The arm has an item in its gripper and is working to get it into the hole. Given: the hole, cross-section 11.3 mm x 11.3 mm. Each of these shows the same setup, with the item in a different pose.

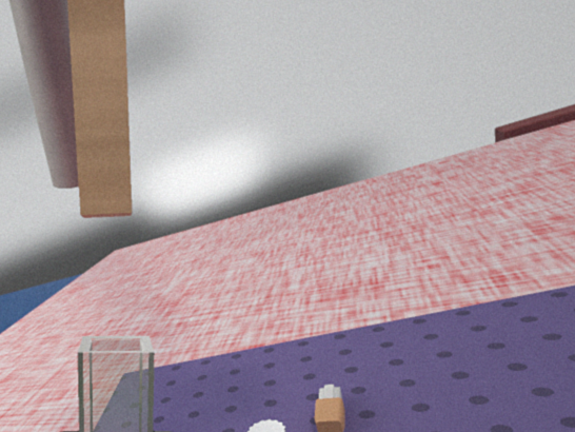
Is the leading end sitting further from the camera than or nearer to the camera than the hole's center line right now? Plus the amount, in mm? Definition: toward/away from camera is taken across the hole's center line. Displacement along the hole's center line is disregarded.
0 mm

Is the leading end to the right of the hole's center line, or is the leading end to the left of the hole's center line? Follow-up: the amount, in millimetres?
2 mm left
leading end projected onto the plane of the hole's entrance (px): (107,344)

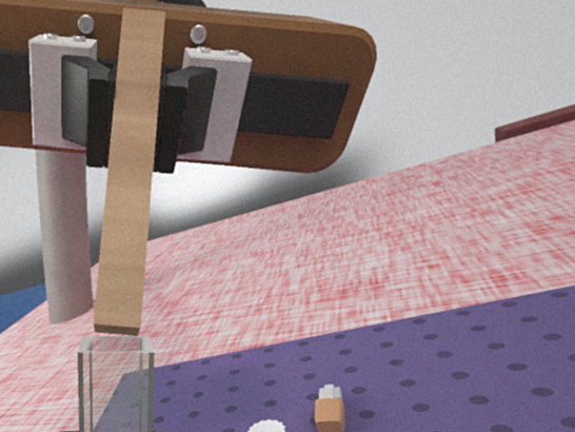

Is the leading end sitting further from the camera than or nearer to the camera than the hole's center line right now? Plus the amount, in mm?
3 mm further

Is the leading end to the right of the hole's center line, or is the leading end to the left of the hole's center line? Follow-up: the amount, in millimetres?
0 mm

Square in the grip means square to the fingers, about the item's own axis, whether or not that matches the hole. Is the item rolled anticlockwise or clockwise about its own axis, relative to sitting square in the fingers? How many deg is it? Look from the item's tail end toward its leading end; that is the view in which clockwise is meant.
0°
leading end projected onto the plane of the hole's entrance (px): (116,341)

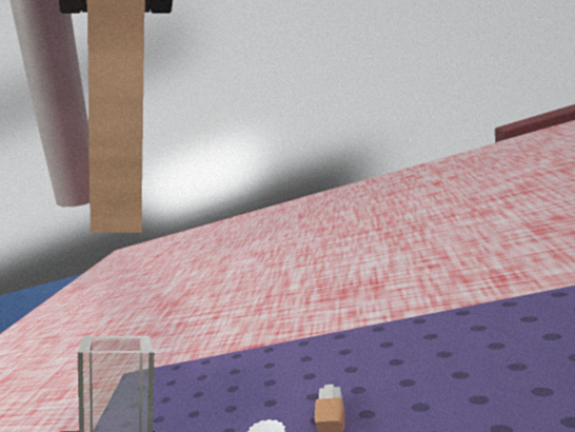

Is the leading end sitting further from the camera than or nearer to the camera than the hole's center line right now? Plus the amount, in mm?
0 mm

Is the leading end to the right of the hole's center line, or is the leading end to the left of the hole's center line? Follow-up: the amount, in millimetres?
0 mm
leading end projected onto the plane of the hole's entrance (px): (115,344)

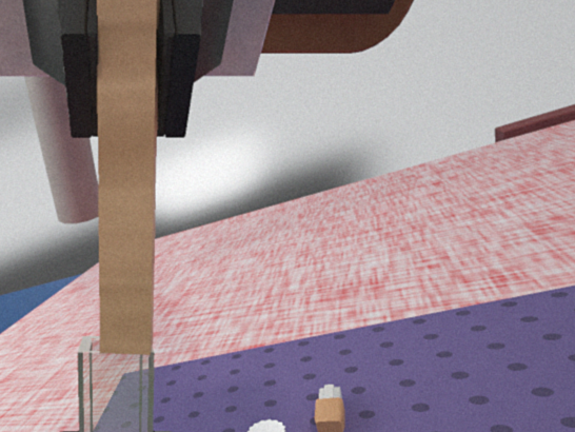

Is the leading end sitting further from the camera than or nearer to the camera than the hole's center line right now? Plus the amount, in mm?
4 mm nearer

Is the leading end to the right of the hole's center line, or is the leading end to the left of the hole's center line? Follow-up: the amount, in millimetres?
3 mm right

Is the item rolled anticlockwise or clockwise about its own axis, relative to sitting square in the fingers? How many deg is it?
8° clockwise
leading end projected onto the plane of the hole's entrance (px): (127,348)

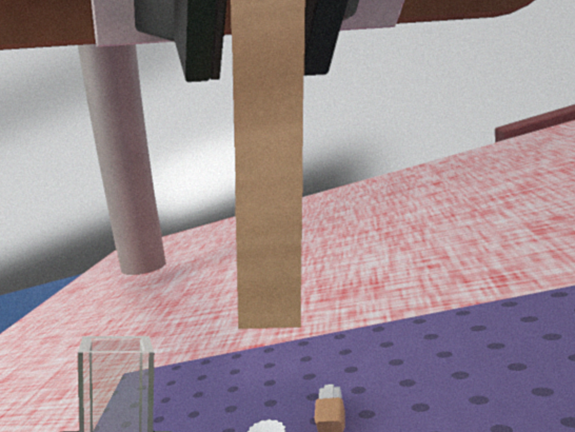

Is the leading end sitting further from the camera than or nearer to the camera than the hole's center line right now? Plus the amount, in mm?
12 mm nearer

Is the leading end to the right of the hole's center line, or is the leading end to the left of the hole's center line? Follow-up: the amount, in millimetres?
30 mm right
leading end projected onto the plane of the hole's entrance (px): (263,365)

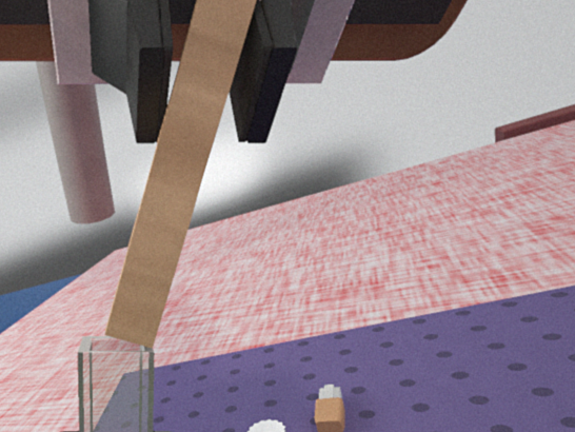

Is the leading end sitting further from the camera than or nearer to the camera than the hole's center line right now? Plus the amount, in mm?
2 mm nearer

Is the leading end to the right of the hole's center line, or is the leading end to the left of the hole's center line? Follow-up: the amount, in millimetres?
3 mm right

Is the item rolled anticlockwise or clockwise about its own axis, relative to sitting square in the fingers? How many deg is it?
1° anticlockwise
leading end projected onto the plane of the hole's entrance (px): (127,346)

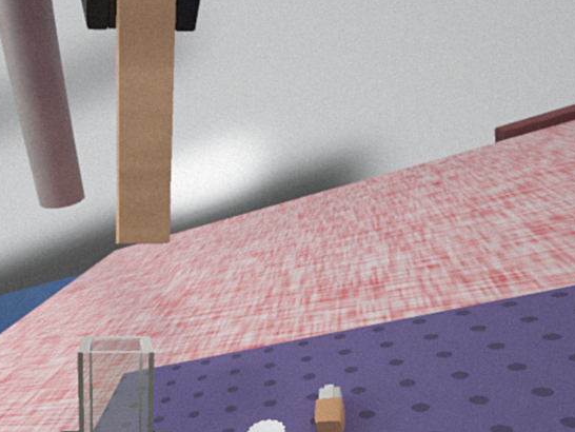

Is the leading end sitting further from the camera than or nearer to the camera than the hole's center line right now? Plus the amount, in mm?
0 mm

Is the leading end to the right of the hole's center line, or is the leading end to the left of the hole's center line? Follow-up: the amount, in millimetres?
5 mm right
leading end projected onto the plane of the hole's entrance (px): (140,343)

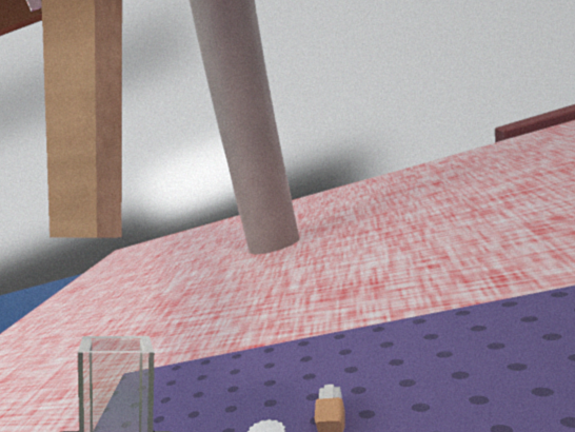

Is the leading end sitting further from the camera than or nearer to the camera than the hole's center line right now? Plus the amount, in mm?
7 mm nearer

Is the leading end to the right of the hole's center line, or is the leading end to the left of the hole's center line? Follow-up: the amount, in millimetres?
6 mm left
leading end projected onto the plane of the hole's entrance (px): (88,352)
